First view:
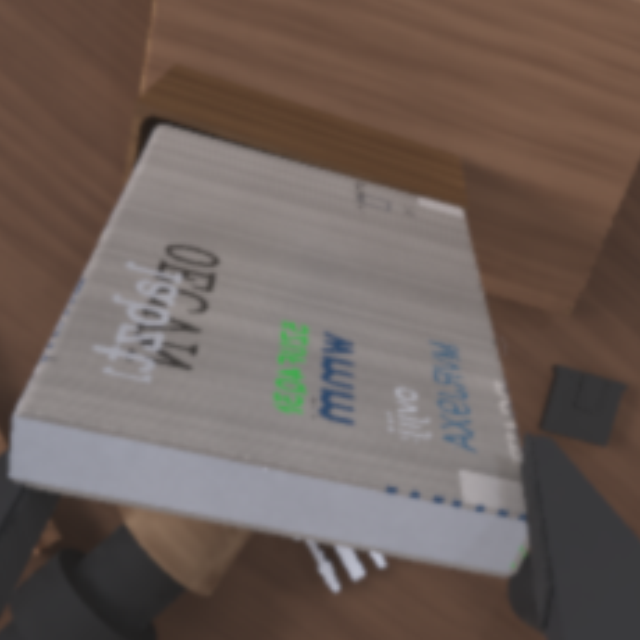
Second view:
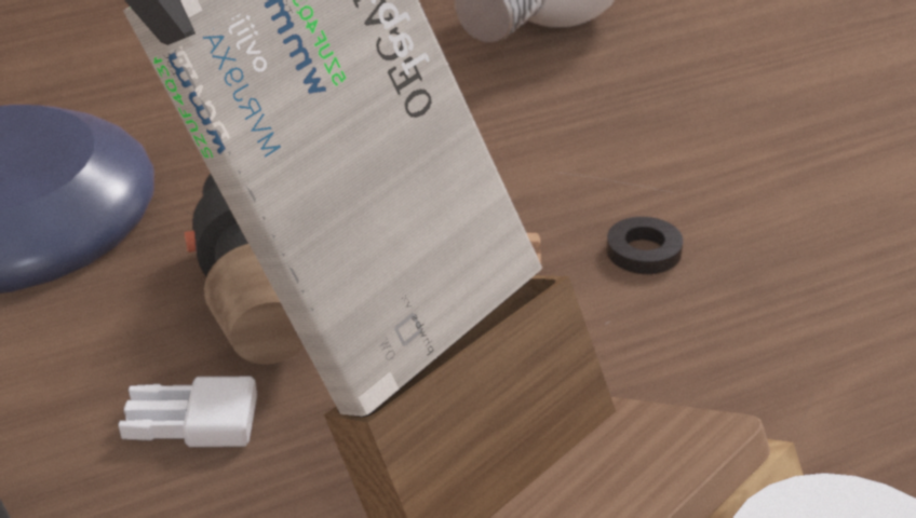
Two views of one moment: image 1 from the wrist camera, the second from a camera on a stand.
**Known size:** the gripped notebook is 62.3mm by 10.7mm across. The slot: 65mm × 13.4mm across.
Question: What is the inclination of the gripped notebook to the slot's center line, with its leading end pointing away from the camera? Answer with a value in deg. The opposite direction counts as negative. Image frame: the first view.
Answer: -3
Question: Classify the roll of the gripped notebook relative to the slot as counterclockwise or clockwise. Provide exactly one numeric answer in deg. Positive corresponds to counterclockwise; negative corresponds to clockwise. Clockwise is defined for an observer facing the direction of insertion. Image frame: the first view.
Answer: 0
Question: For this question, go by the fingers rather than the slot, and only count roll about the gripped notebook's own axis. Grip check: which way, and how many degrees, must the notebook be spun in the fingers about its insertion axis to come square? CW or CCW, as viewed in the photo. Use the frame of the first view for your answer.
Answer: CCW 16°
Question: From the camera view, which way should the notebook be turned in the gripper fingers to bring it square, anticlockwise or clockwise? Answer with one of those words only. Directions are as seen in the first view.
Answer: anticlockwise
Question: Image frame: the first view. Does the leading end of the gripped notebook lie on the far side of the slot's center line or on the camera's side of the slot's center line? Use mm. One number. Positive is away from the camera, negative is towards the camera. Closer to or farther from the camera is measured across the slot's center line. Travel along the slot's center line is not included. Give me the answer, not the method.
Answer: -2
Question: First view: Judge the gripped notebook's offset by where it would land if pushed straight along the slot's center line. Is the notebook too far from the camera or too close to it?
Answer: Too close to the camera, by 2 mm.
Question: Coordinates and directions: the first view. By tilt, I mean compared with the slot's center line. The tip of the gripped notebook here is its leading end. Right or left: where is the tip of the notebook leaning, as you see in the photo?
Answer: left
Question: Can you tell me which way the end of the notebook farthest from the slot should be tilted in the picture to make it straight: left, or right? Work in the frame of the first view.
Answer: Left
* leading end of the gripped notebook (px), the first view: (311, 193)
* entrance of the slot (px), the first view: (297, 194)
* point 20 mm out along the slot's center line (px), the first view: (287, 227)
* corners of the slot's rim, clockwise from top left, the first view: (142, 111), (459, 211), (438, 270), (131, 178)
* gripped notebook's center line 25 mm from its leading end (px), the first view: (306, 246)
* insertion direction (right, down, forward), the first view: [-0.01, -0.55, 0.83]
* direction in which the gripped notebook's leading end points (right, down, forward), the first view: [-0.06, -0.61, 0.79]
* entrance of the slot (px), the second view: (451, 342)
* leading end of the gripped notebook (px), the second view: (445, 337)
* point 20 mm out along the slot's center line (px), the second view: (422, 266)
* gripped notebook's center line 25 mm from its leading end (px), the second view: (398, 243)
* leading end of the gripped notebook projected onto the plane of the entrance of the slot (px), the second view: (449, 348)
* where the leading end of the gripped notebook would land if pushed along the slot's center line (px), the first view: (312, 188)
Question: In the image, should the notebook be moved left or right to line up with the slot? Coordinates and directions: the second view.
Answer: Right
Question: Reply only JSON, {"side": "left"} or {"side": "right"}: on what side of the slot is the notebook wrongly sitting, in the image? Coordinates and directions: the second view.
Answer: {"side": "left"}
